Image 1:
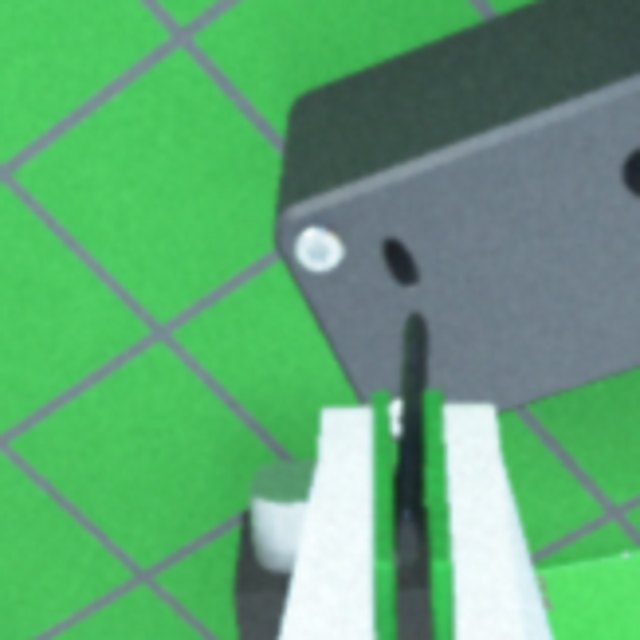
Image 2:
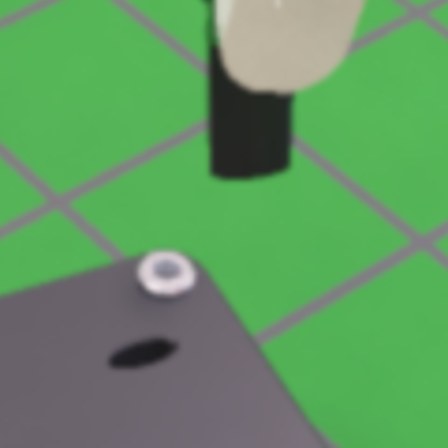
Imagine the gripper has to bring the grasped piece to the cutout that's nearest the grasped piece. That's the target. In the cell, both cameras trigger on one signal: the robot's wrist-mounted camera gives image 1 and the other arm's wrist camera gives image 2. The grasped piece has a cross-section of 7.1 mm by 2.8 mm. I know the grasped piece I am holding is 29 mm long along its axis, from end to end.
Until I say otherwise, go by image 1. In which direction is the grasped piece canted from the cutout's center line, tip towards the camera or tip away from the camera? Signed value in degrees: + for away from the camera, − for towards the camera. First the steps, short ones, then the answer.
If it were straight, the grasped piece would be seen about 34° from end-on
It's seen about 42° from end-on
Its back end leans 42 - 34 = 8° away from the camera, so its tip points towards the camera
=> -8

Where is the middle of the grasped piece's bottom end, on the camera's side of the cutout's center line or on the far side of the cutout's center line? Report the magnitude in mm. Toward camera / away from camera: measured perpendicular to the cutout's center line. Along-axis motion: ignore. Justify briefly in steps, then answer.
Image 1: tip at (416, 333), cutout at (400, 263)
Image 2: tip at (249, 173), cutout at (142, 352)
Let g be the gap along the axis, d the offset away from image 1's camera, and s the offset to the right in image 1
s ≈ 1.8 mm
In image 1 it looks 7.4 mm out along the axis: 0.52 g + 0.85 d - 0.01 s = 7.4
In image 2 it looks 16.4 mm out along the axis: 0.68 g - 0.12 d - 0.72 s = 16.4
Solving: g = 24.9 mm, d = -6.5 mm
=> 6.5 mm to the camera's side

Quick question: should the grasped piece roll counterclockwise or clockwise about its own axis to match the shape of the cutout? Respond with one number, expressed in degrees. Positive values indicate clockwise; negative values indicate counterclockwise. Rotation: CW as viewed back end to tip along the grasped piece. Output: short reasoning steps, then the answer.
Across its tip, its midline runs from (408, 333) to (424, 333)
Matched to the cutout, that would run from (408, 336) to (424, 331)
So it's rolled about 22° clockwise
=> -22

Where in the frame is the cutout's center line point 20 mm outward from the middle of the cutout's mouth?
(399, 358)

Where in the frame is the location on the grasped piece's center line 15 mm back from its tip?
(412, 434)

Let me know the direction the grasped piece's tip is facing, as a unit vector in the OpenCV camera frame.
[0.10, -0.63, 0.77]

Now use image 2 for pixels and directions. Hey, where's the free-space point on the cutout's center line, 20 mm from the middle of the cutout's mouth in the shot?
(165, 199)

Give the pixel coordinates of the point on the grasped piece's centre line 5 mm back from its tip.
(250, 126)

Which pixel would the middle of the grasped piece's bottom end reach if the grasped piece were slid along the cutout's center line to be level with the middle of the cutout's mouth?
(211, 367)

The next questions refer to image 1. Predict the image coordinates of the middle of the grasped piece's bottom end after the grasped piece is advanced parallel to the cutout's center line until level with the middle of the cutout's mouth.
(415, 216)

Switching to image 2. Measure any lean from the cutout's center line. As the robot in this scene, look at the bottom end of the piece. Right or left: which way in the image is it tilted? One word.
right
